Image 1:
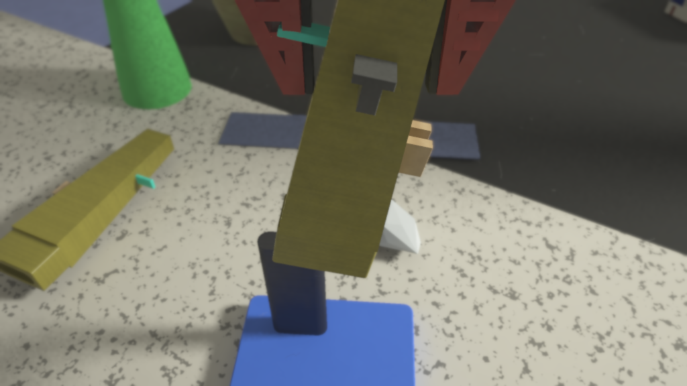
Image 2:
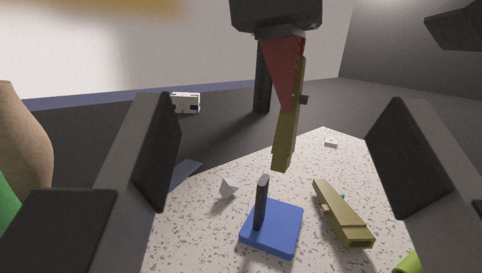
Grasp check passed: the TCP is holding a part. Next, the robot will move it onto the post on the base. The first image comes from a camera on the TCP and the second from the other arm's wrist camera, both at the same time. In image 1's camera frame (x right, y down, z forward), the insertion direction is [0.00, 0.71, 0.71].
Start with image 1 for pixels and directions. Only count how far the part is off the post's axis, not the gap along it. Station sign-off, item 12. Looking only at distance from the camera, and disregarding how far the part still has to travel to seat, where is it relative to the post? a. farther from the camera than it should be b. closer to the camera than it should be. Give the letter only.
b
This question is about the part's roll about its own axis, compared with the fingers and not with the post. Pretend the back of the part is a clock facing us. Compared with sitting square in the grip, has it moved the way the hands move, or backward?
It has moved the way the hands move, 5°.
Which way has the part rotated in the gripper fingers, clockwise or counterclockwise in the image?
Clockwise
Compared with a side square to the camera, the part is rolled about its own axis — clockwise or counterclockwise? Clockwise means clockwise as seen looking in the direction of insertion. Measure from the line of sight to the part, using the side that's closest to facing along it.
counterclockwise
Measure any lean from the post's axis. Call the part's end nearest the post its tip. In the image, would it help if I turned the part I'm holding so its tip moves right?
Yes
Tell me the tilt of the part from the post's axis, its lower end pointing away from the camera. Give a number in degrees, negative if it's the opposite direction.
2
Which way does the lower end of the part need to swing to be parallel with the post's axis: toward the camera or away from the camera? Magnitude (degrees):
toward, 2 deg
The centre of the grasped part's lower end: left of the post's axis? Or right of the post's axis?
right
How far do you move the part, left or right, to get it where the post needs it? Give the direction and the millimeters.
8.4 mm left
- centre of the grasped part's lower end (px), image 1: (322, 252)
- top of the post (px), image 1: (290, 241)
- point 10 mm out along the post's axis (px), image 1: (287, 217)
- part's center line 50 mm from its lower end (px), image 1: (364, 91)
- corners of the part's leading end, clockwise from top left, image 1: (279, 227), (369, 243), (366, 279), (271, 262)
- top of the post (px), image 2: (263, 179)
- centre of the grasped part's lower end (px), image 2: (280, 167)
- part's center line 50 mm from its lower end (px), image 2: (290, 106)
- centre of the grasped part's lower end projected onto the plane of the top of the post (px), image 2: (279, 176)
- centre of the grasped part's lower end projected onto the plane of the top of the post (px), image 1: (323, 272)
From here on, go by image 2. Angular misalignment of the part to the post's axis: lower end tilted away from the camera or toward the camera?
toward
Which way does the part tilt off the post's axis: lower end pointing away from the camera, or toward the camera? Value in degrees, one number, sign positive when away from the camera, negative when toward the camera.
-11
